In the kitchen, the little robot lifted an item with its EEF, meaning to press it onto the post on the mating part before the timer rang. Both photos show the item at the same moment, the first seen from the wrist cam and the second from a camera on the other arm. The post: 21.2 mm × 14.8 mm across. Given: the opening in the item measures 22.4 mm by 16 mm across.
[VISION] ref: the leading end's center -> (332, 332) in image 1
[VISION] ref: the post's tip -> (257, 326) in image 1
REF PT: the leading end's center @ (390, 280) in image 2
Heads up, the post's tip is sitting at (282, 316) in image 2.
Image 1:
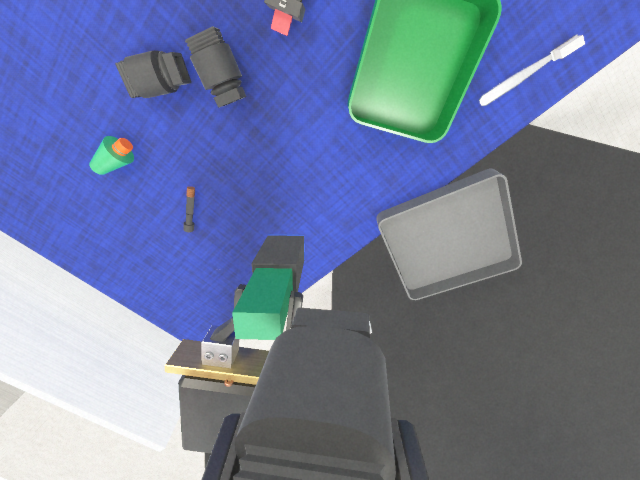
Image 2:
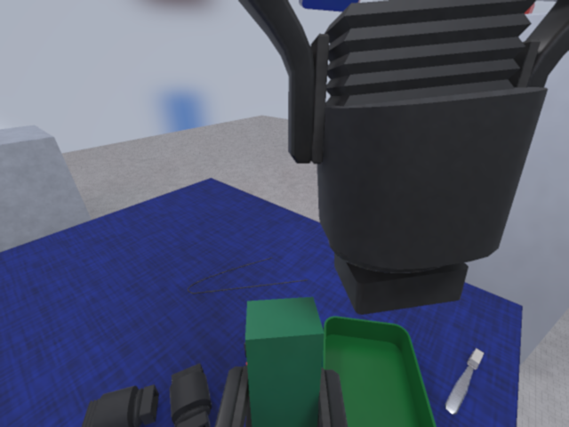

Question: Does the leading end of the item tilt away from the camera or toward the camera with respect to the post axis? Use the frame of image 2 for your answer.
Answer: Away
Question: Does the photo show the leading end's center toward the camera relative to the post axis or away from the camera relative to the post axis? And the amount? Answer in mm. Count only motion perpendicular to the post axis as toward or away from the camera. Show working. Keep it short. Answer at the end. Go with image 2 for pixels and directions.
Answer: Image 2: leading end at (390, 280), post at (282, 316)
Image 1: leading end at (332, 332), post at (257, 326)
Let g be the gap along the axis, d the offset away from image 2's camera, and s the offset to the right in image 2
s ≈ 30.4 mm
In image 2 it looks 10.1 mm out along the axis: 0.72 g + 0.67 d - 0.18 s = 10.1
In image 1 it looks -7.3 mm out along the axis: 0.65 g - 0.76 d - 0.01 s = -7.3
Solving: g = 7.3 mm, d = 15.4 mm
Answer: 15.4 mm away
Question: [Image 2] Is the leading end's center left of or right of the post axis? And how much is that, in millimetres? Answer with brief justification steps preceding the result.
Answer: Leading end at (390, 280), post at (282, 316)
Gap along the axis ≈ 7.2 mm
Pushed straight on, it lands at (386, 299)
Its miss has a component of 102.0 px right
Scale that way ≈ 3.35 px/mm
Offset = 102.0 / 3.35 = 30.4 mm
Answer: 30.4 mm right
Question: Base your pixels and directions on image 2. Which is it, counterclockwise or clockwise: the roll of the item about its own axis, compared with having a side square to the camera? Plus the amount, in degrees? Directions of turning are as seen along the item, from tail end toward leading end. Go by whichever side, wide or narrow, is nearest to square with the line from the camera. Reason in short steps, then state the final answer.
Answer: Across its leading end, its midline runs from (343, 287) to (436, 273)
Square to the camera, that would run from (342, 271) to (445, 290)
So it's rolled about 30° counterclockwise
Answer: 30 degrees counterclockwise
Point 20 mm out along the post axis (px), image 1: (244, 360)
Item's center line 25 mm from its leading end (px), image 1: (325, 383)
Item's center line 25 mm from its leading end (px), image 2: (397, 206)
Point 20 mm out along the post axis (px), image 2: (282, 257)
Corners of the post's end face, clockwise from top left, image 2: (247, 301), (313, 296), (324, 333), (245, 339)
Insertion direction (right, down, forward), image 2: [0.00, 0.93, 0.37]
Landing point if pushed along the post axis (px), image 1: (332, 321)
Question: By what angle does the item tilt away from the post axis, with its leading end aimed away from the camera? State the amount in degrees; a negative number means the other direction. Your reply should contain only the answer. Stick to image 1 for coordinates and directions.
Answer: -4
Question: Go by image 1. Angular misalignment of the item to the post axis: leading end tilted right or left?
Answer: Right
